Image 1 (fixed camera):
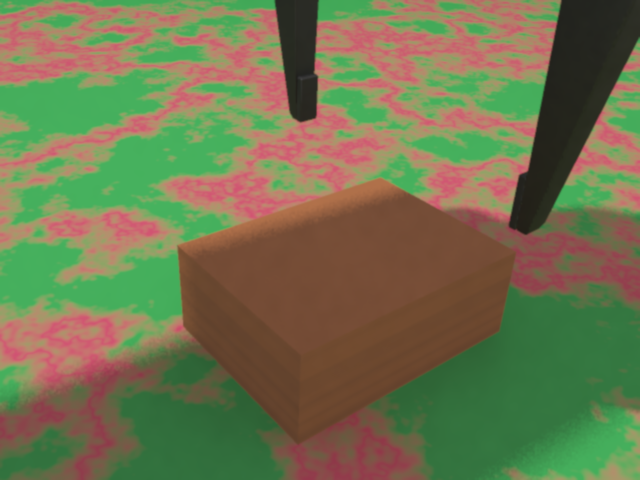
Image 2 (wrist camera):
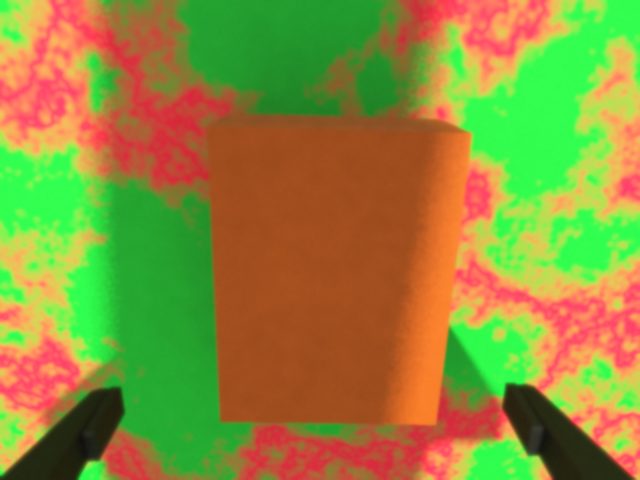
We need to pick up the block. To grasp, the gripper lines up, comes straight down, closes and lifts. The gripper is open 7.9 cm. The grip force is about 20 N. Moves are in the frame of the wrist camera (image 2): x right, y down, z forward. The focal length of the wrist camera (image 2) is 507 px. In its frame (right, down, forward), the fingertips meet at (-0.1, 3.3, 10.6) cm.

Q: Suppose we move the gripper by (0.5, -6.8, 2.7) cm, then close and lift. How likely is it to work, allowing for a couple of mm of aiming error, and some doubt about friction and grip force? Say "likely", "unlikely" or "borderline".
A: borderline

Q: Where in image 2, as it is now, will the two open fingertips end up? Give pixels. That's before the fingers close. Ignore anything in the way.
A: (181, 106) and (483, 105)

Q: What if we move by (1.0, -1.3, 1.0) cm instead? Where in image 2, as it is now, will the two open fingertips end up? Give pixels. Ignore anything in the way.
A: (183, 329) and (527, 326)

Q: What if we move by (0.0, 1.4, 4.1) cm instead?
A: (178, 401) and (451, 398)
